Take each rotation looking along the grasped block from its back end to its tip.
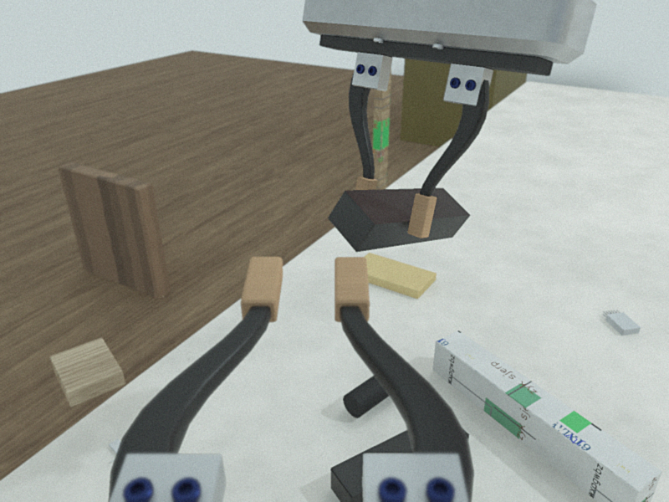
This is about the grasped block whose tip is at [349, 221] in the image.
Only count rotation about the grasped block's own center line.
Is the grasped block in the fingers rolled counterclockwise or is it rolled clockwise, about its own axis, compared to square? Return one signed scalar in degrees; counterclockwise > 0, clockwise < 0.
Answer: 27
